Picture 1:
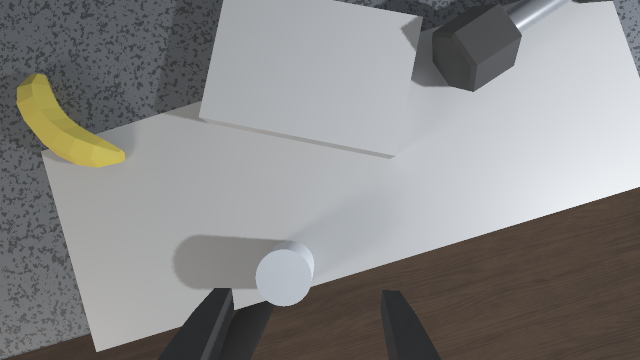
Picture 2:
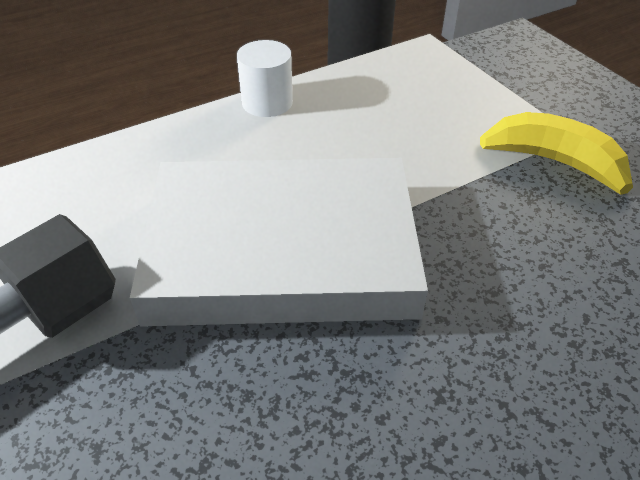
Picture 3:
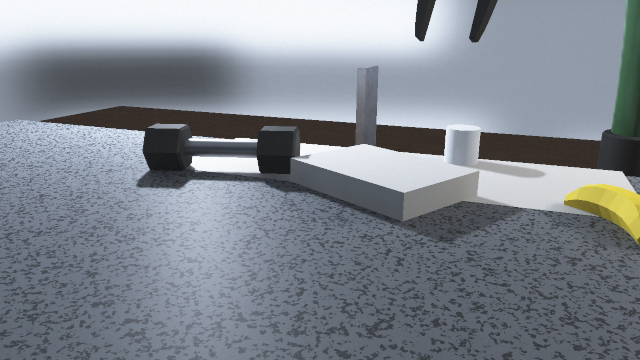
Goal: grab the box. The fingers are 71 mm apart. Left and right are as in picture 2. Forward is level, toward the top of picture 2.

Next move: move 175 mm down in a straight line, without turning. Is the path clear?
No
